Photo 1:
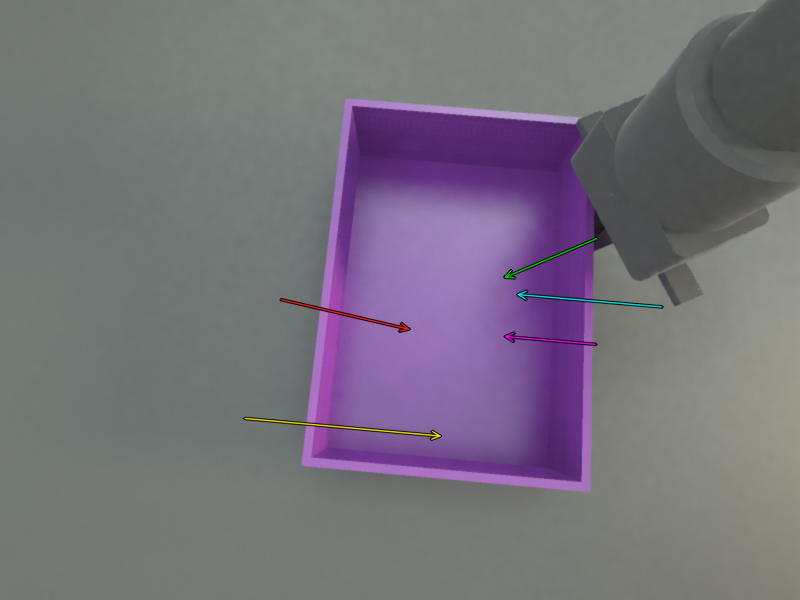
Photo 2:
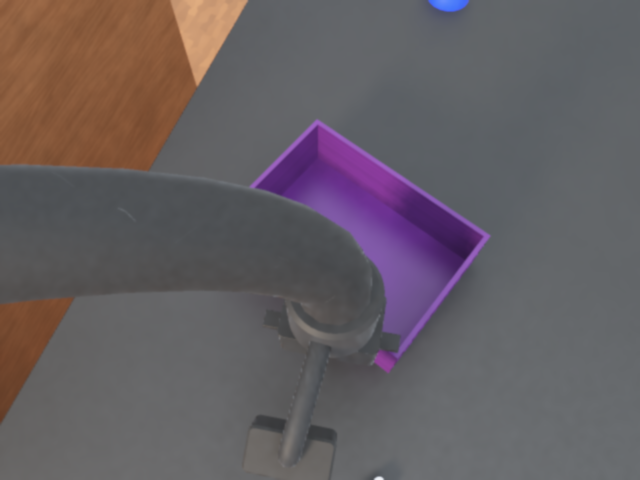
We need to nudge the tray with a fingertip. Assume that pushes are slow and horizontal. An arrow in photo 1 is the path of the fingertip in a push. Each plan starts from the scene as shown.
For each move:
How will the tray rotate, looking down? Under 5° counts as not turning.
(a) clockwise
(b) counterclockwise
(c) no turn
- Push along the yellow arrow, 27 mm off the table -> b
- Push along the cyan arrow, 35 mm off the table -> c
